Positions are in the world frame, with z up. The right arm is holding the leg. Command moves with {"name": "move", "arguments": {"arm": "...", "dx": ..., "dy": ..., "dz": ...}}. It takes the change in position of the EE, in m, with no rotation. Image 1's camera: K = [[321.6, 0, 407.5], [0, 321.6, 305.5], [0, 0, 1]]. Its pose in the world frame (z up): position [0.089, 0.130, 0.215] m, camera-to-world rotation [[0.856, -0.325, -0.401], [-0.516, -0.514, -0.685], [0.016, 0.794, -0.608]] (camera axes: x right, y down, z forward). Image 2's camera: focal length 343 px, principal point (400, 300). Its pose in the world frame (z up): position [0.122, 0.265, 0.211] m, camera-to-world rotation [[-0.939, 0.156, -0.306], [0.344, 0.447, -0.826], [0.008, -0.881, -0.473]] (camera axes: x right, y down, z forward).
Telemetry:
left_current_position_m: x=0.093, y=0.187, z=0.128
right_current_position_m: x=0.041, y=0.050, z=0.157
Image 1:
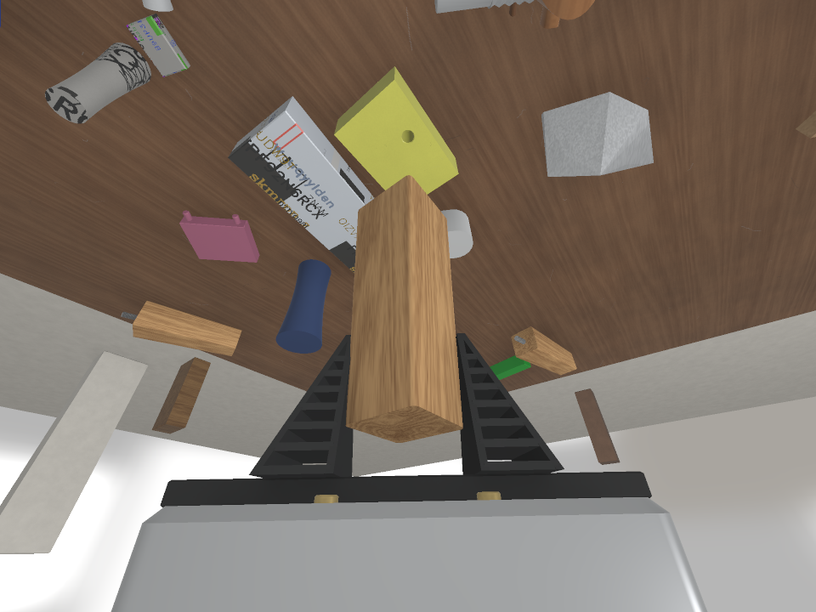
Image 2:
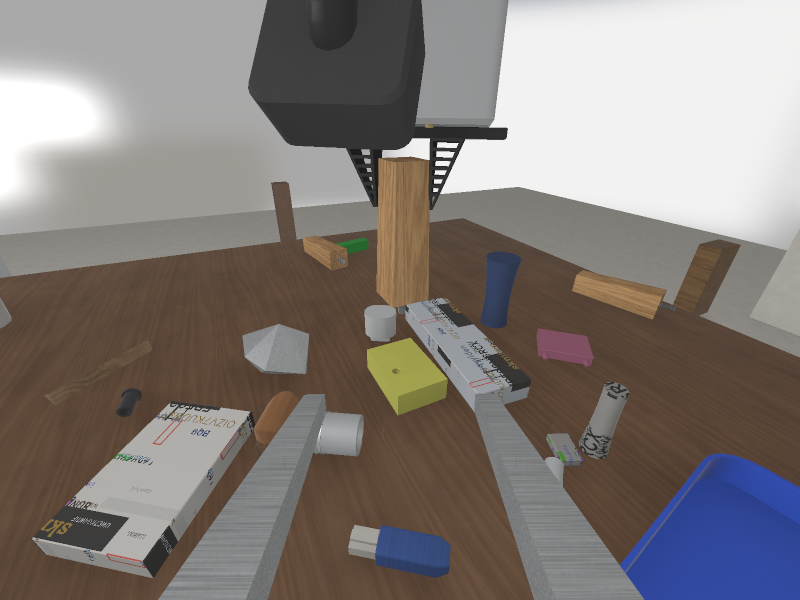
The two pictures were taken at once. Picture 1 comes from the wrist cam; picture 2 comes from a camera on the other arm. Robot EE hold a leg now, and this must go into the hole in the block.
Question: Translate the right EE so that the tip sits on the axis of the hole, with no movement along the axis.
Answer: {"name": "move", "arguments": {"arm": "right", "dx": 0.004, "dy": 0.001, "dz": 0.000}}
